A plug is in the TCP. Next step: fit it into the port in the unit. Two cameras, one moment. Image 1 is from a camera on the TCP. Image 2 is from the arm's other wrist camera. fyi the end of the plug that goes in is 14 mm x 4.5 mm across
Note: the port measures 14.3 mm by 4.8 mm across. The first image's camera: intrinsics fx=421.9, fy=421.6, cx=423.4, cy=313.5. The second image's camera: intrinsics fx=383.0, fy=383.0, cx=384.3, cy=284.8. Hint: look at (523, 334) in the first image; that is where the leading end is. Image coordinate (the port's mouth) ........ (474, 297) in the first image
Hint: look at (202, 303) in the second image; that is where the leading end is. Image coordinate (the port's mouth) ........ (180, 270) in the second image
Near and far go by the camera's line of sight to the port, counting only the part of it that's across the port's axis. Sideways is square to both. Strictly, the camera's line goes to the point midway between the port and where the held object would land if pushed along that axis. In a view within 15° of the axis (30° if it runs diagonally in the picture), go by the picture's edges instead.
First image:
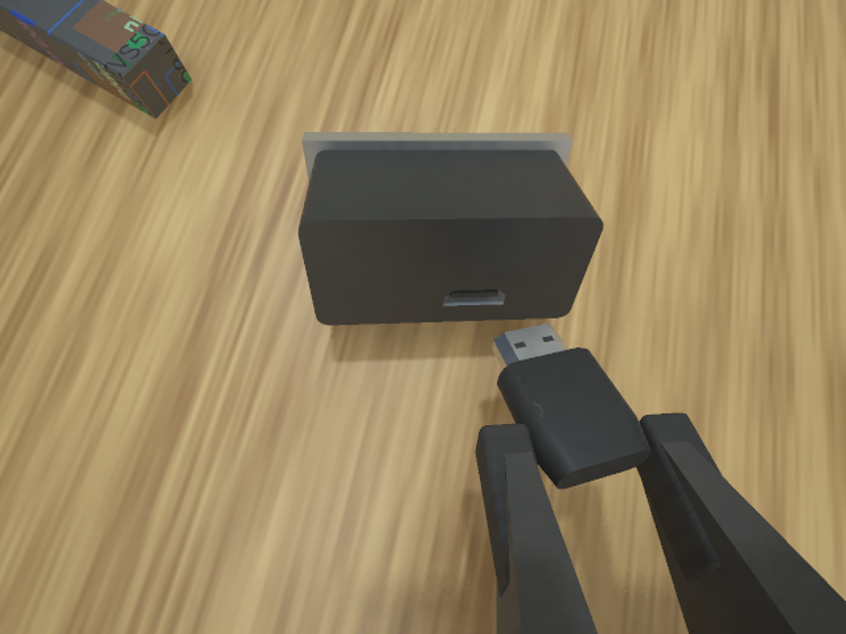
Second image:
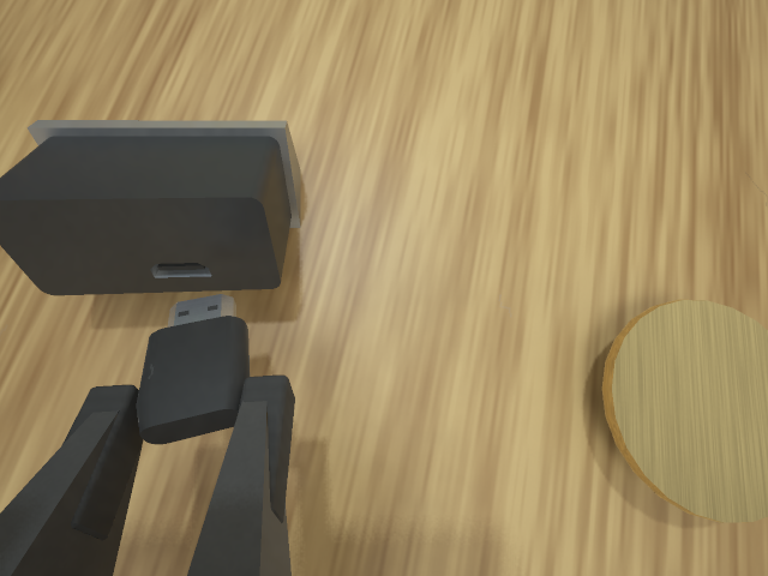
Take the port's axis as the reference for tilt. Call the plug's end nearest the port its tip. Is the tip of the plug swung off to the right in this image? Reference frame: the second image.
No.
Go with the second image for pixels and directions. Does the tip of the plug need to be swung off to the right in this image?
Yes.
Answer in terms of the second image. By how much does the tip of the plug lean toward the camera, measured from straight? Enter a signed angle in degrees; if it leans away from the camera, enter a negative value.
-6°
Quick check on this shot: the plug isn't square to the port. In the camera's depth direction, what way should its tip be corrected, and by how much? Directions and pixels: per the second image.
Toward the camera, 6°
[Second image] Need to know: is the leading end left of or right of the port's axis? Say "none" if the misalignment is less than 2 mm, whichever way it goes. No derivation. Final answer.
right
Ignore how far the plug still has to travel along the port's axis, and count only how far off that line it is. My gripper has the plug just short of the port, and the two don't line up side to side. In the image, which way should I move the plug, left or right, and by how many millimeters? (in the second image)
Left, 7 mm
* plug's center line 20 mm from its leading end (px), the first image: (570, 413)
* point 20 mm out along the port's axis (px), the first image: (490, 366)
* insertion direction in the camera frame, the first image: [-0.07, -0.71, 0.70]
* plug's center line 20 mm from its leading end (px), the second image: (197, 375)
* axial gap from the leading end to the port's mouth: 12 mm
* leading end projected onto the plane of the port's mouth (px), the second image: (214, 269)
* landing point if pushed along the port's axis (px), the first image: (511, 296)
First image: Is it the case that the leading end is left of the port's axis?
no
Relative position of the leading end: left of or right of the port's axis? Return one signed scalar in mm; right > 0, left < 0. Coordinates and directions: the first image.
8
